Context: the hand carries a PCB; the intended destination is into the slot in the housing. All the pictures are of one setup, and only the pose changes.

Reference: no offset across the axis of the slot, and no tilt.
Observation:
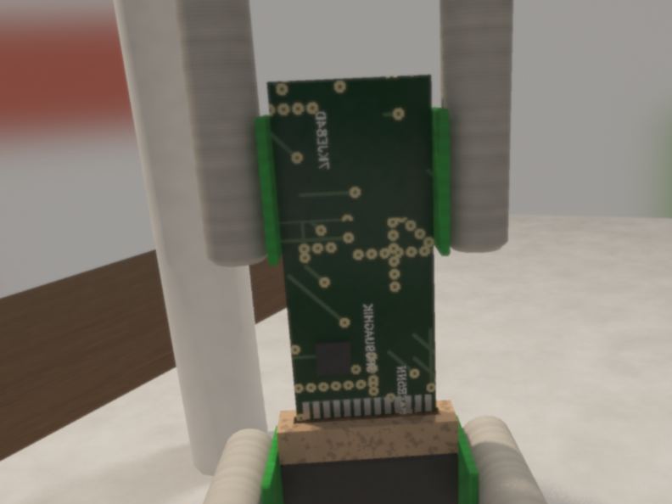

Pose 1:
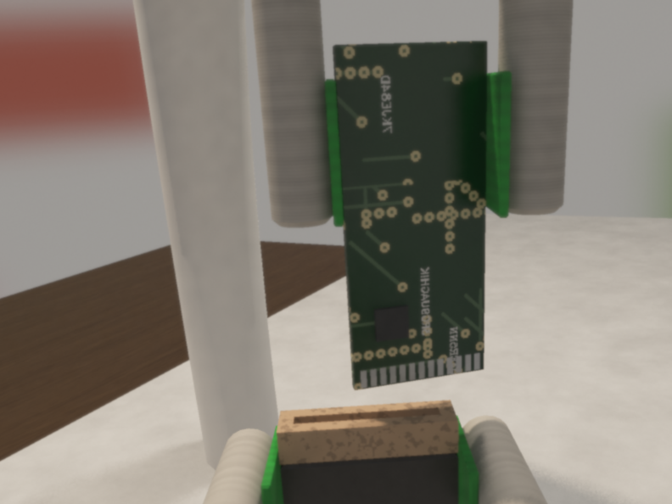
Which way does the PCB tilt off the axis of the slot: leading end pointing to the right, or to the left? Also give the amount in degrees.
0°

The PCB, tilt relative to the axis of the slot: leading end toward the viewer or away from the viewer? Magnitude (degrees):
0°

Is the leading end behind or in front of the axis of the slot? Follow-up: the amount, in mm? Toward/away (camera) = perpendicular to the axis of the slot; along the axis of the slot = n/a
behind, 5 mm

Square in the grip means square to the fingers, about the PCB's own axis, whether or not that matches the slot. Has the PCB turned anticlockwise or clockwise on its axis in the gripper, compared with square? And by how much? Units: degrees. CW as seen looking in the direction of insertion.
anticlockwise, 12°
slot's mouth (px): [366, 415]
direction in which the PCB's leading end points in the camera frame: [0.04, 0.95, 0.31]

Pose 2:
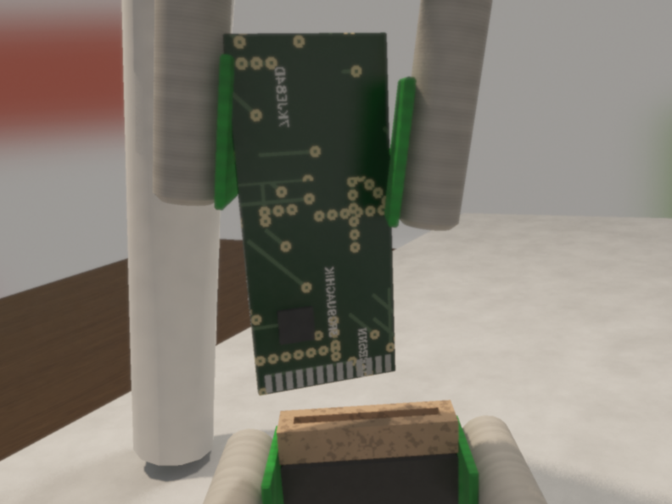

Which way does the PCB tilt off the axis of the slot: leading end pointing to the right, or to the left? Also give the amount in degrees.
0°

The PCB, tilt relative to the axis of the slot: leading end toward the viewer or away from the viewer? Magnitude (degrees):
0°

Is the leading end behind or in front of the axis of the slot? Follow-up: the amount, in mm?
behind, 1 mm

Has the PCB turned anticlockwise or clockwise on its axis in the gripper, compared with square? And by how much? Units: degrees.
anticlockwise, 17°
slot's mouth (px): [366, 415]
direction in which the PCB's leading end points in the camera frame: [0.04, 0.95, 0.31]

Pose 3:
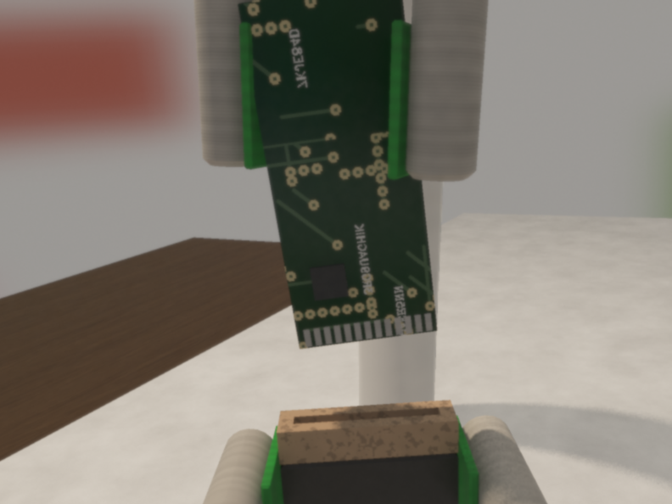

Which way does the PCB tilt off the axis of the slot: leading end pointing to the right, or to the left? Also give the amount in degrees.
right, 5°

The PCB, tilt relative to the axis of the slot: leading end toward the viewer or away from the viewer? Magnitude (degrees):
0°

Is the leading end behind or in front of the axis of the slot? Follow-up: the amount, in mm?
behind, 5 mm

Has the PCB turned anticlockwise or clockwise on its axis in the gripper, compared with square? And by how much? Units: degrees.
anticlockwise, 22°
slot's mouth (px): [366, 415]
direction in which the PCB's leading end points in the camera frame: [0.13, 0.94, 0.32]

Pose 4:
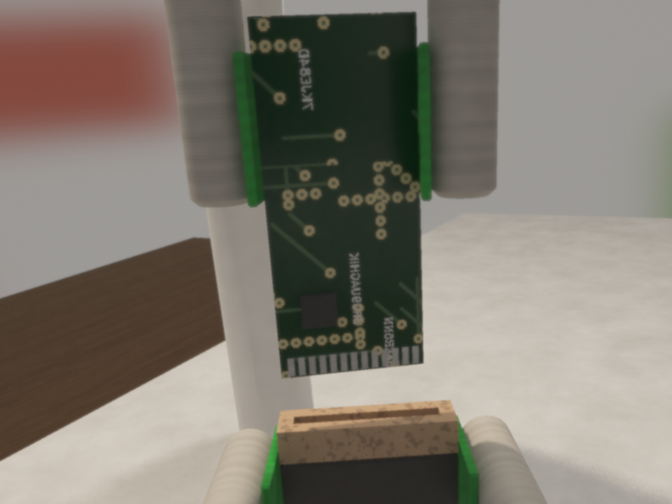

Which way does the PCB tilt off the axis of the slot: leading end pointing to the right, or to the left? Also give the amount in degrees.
0°

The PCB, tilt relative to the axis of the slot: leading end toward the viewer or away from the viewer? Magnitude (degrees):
0°

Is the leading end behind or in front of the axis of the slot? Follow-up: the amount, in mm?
0 mm

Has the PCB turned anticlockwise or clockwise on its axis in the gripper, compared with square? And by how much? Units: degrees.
anticlockwise, 12°
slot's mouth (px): [366, 415]
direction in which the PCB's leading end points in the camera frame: [0.04, 0.95, 0.31]

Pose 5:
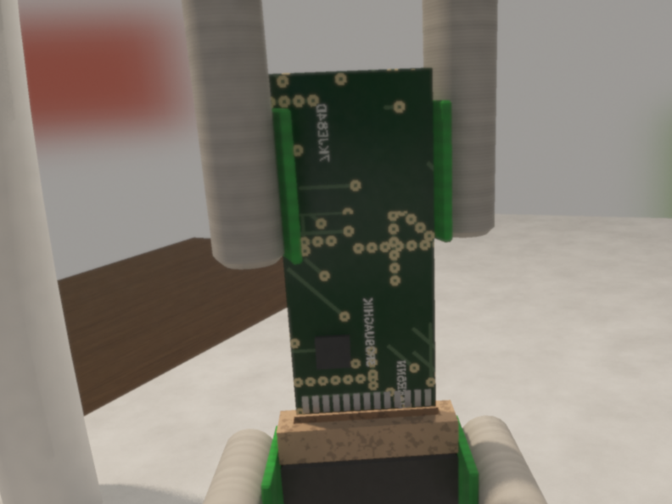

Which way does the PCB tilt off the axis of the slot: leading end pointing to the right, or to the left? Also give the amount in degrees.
0°

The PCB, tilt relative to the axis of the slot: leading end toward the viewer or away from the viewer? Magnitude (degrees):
0°

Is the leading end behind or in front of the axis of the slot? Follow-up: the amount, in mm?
0 mm

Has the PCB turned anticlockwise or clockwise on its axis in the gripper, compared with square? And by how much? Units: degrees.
clockwise, 20°
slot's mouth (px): [366, 415]
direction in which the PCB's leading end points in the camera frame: [0.04, 0.95, 0.31]

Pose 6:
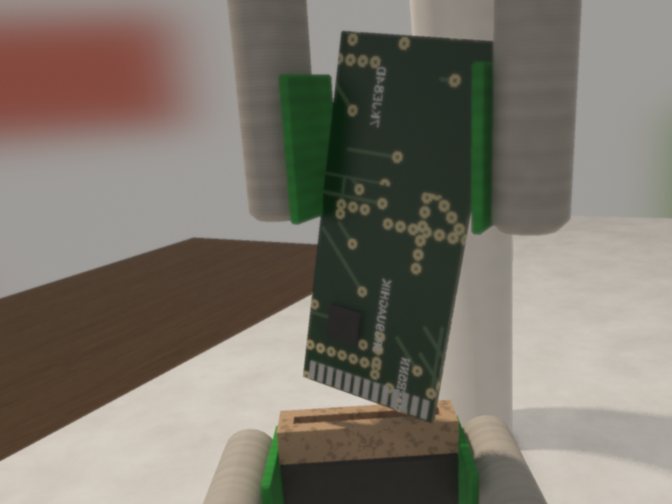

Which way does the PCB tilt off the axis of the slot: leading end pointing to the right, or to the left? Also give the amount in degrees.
left, 10°

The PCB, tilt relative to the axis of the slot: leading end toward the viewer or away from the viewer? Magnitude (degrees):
toward, 2°

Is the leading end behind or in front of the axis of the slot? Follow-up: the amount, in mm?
in front, 6 mm

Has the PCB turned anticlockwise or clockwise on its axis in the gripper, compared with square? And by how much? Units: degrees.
clockwise, 3°
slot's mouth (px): [366, 415]
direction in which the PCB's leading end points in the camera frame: [-0.13, 0.95, 0.27]

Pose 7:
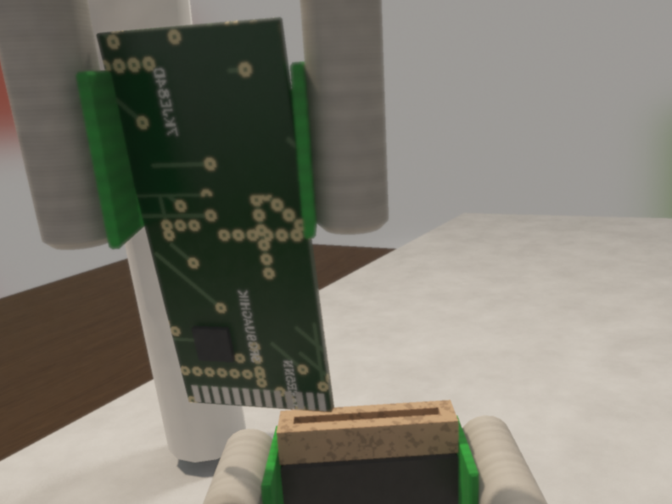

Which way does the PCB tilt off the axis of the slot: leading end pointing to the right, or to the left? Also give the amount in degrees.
right, 3°

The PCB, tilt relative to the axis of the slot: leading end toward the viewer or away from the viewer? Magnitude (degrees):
away, 8°

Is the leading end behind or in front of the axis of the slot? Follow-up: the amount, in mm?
in front, 8 mm

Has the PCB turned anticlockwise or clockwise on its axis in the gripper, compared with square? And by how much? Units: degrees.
clockwise, 17°
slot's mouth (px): [366, 415]
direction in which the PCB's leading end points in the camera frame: [0.08, 0.90, 0.44]
